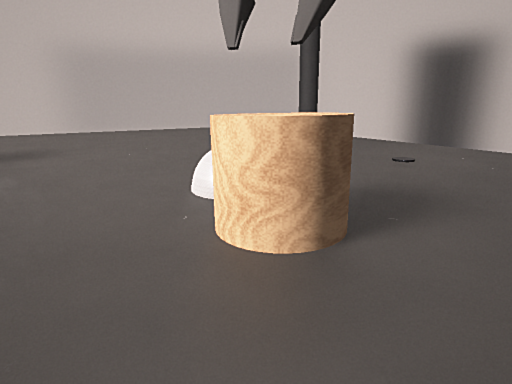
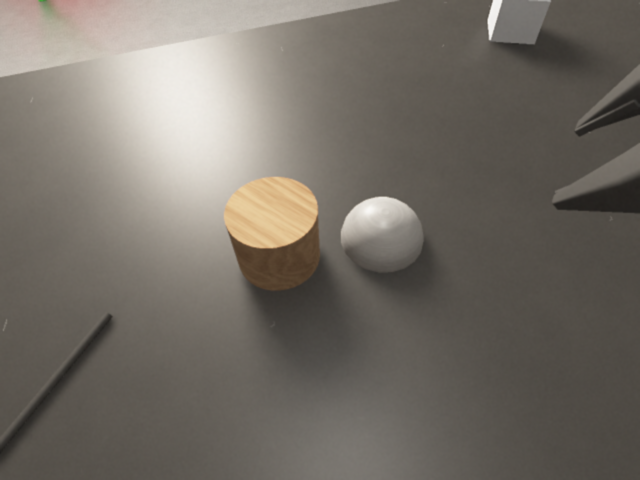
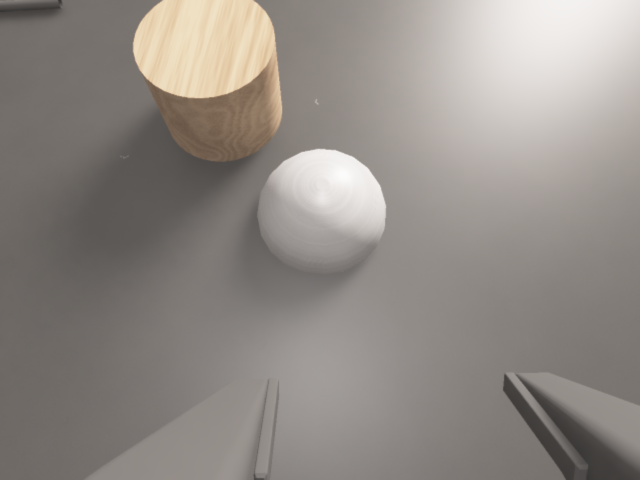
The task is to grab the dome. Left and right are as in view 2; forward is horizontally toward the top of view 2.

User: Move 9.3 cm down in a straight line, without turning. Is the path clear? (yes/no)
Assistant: yes
